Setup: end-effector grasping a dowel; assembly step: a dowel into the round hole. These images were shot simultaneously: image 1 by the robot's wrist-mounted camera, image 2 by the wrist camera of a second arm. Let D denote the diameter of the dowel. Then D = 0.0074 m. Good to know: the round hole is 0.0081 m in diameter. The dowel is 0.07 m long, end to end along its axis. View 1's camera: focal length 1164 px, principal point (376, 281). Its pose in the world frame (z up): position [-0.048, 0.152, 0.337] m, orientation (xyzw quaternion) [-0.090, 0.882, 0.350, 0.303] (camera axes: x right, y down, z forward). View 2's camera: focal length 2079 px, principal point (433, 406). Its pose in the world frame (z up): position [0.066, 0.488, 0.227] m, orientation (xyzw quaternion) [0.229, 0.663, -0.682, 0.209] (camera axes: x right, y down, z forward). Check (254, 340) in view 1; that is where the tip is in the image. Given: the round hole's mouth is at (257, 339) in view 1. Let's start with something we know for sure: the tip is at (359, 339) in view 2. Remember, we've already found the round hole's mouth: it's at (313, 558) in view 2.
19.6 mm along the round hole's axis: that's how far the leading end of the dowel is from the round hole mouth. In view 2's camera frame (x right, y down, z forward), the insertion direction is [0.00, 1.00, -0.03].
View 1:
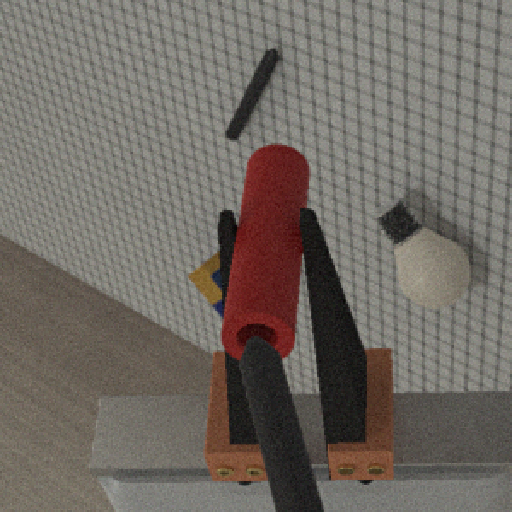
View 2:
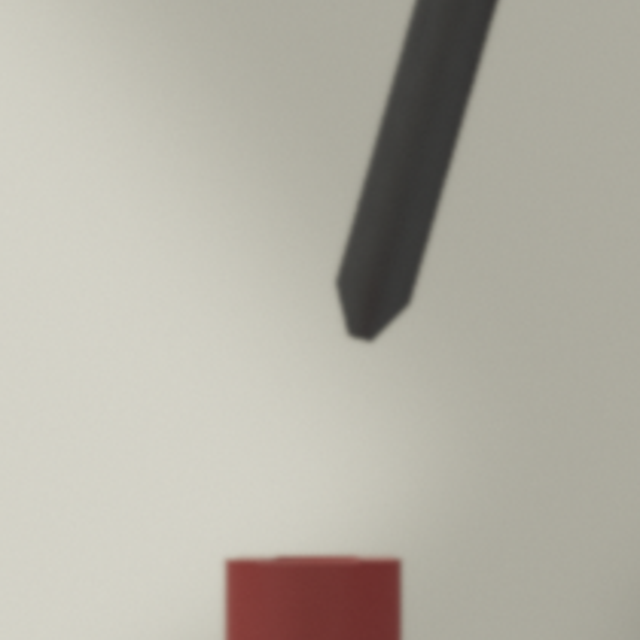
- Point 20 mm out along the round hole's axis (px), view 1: (248, 415)
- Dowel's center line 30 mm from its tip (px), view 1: (293, 487)
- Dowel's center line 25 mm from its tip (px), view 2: (434, 77)
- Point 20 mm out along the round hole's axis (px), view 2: (313, 319)
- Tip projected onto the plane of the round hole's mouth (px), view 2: (359, 550)
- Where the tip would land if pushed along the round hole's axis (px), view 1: (263, 266)
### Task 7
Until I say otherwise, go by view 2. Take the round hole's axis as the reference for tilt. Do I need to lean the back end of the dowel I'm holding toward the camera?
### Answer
No.
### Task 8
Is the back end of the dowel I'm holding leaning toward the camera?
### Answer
Yes.
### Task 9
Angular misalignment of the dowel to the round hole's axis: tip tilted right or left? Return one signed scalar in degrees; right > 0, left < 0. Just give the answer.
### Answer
-15.7
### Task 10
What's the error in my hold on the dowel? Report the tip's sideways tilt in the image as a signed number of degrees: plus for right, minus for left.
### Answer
-15.7°
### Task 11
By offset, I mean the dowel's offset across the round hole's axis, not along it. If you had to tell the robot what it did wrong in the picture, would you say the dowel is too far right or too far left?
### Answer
I'd say it's too far right.
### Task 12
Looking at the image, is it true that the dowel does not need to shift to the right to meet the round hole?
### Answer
Yes
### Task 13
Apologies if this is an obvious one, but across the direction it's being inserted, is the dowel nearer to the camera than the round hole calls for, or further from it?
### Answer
further
